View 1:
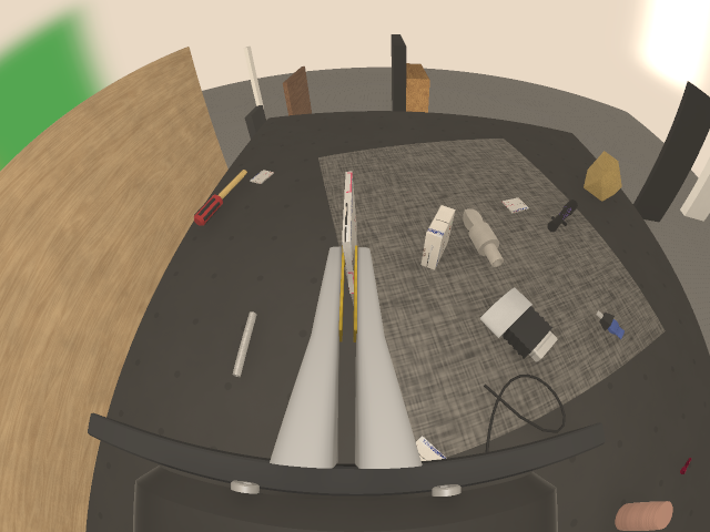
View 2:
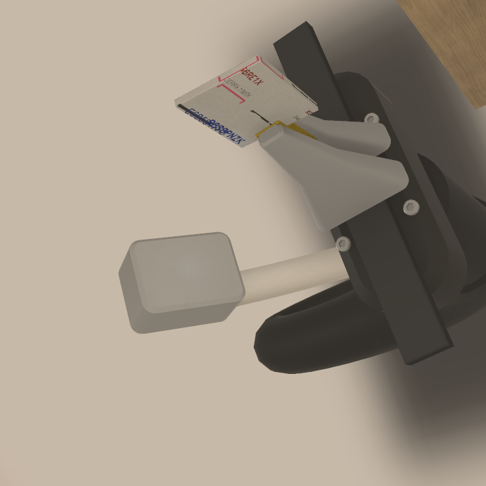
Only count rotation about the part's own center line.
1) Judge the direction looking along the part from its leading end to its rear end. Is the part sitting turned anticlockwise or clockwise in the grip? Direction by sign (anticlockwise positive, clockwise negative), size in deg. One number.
-5
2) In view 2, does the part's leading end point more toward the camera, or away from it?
toward
